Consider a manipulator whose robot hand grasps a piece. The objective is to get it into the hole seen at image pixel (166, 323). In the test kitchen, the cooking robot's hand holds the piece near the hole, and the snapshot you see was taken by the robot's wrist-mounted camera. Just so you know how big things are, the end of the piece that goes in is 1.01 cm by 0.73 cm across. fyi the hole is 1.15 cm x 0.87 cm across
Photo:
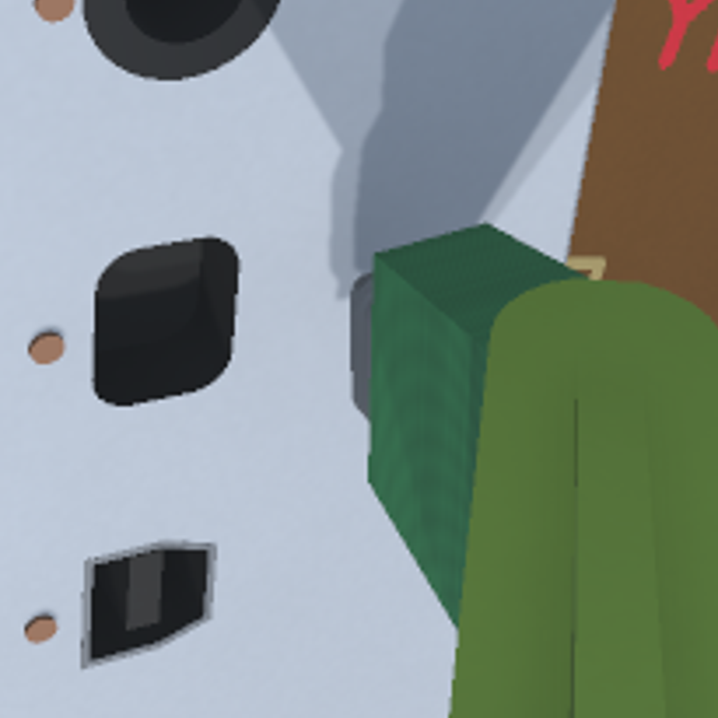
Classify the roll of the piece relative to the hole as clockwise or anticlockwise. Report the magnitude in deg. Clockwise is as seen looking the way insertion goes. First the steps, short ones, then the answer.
Across its tip, its midline runs from [350, 316] to [409, 299]
Matched to the hole, that would run from [350, 315] to [409, 301]
So it's rolled about 3° anticlockwise
So: 3 deg anticlockwise

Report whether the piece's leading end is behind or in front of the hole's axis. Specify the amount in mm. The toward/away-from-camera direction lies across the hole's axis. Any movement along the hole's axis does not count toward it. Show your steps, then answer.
Tip at [380, 308], hole at [166, 323]
Gap along the axis ≈ 3.0 mm
Pushed straight in, it lands at [359, 280]
Its miss has a component of 74.2 px away from the viewer
Scale that way ≈ 12.15 px/mm
Offset = 74.2 / 12.15 = 6.1 mm
So: 6.1 mm behind

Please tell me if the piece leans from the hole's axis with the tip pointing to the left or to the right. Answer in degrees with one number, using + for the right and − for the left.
-5

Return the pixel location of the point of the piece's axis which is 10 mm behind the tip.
[465, 394]

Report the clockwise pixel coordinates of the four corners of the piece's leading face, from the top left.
[350, 277], [411, 261], [408, 337], [349, 355]

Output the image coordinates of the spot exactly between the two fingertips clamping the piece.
[587, 502]

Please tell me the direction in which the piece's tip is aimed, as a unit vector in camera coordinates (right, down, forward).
[-0.58, -0.50, 0.65]

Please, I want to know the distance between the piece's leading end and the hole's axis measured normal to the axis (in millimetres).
12.4
